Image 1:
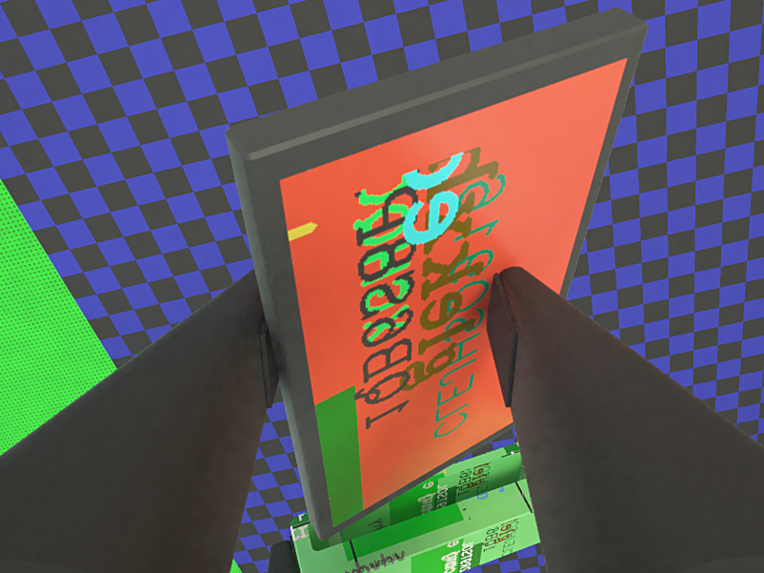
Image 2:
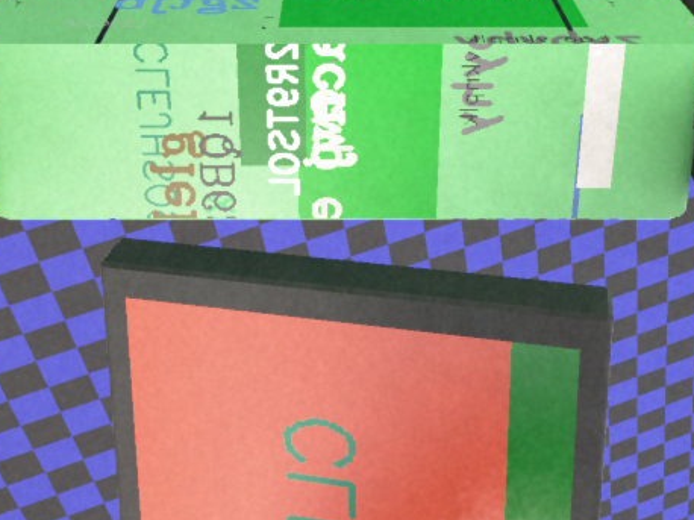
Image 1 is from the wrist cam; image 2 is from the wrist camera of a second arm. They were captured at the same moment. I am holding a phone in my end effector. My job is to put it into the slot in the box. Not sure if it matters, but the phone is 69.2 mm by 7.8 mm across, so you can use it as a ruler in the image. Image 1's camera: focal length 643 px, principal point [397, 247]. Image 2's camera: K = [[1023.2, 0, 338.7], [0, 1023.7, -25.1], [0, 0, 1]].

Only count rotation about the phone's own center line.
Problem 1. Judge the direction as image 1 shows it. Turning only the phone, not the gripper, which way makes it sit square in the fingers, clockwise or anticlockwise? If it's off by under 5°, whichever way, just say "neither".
clockwise
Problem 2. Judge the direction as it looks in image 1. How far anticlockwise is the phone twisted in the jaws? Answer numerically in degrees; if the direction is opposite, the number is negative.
+31
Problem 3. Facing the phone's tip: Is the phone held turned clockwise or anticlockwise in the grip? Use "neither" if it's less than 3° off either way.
clockwise
